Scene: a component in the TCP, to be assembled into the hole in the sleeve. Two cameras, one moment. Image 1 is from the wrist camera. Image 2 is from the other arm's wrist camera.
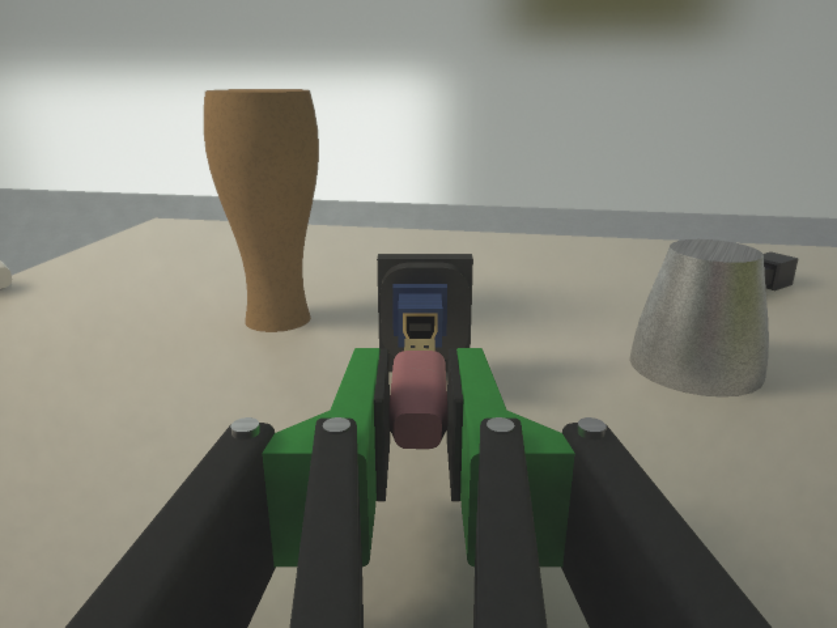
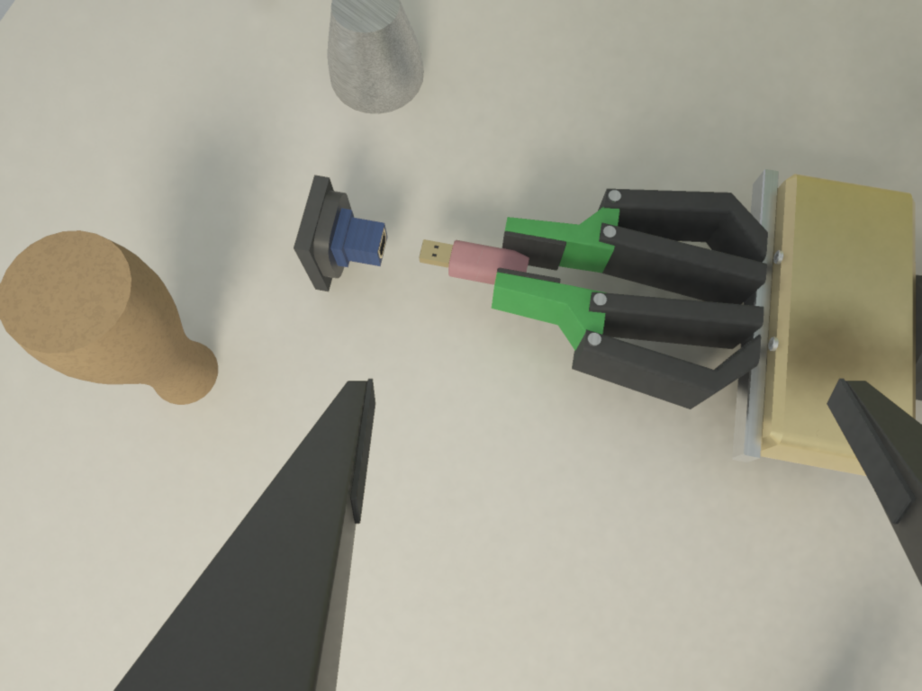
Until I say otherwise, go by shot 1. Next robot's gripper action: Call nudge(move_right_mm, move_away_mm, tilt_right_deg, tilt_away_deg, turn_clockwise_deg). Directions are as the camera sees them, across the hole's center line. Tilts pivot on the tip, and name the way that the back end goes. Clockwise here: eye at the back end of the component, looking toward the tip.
nudge(0.2, 0.0, 1, 0, 0)
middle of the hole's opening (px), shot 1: (420, 328)
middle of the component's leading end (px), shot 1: (419, 350)
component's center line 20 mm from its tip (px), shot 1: (419, 384)
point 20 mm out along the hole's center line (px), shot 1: (420, 357)
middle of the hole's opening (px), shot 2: (382, 245)
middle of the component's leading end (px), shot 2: (421, 252)
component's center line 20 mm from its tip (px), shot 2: (471, 261)
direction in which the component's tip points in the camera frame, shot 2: [-0.98, -0.19, 0.06]
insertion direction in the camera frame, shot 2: [-0.98, -0.18, 0.05]
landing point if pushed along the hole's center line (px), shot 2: (382, 245)
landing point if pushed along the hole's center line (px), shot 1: (419, 328)
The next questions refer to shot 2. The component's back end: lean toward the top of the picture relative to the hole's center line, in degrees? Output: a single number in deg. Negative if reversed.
-1
